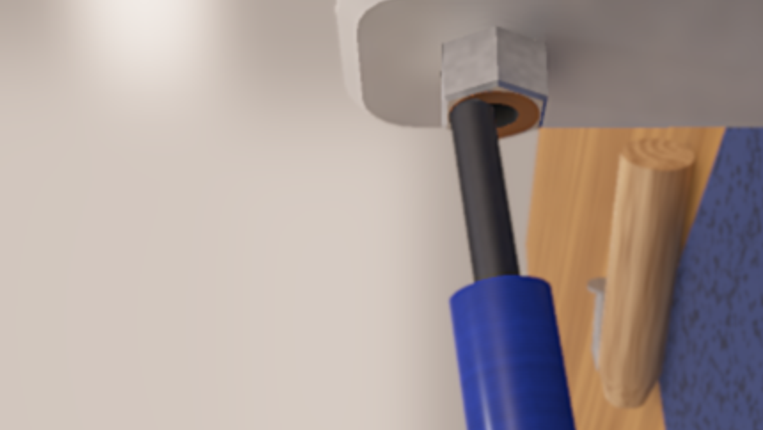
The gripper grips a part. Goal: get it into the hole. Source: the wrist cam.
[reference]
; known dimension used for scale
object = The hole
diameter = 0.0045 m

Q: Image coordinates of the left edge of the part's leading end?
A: (454, 109)
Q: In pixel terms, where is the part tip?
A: (470, 107)
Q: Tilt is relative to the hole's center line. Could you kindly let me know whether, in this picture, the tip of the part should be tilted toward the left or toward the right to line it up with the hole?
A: The tip should be tilted toward the right.
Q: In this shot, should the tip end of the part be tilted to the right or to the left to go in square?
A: It should be tilted to the right.
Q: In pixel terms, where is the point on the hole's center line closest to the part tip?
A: (494, 127)
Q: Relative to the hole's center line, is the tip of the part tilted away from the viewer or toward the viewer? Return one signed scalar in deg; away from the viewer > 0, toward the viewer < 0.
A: -1
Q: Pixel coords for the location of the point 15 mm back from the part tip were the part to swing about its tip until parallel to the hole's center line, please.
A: (473, 263)
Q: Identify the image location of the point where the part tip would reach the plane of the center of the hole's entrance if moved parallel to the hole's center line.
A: (470, 95)
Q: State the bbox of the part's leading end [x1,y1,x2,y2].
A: [454, 98, 486, 115]
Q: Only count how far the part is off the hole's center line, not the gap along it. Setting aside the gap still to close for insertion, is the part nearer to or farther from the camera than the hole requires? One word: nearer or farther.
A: nearer
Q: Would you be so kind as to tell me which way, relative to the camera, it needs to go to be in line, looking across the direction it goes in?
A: Away from the camera
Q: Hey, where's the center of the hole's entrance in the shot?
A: (493, 115)
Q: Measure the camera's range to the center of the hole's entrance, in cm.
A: 10.5 cm
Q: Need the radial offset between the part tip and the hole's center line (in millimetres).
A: 4.1 mm
